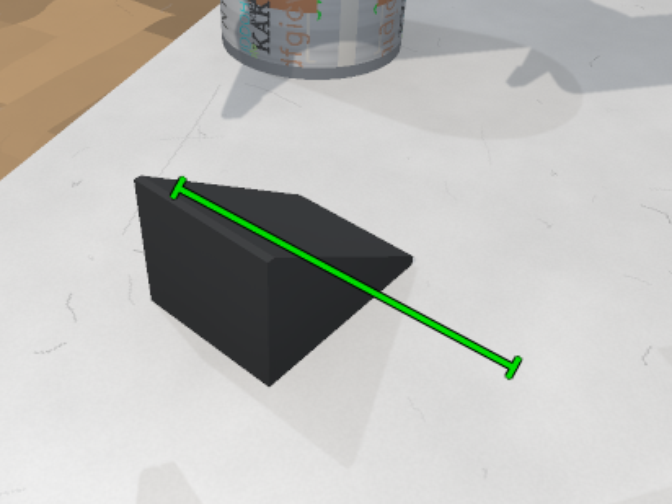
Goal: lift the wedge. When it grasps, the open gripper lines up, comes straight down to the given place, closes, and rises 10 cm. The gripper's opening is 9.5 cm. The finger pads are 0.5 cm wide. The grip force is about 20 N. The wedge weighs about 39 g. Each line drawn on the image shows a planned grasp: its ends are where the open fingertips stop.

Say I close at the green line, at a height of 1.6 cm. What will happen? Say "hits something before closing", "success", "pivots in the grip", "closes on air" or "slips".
success
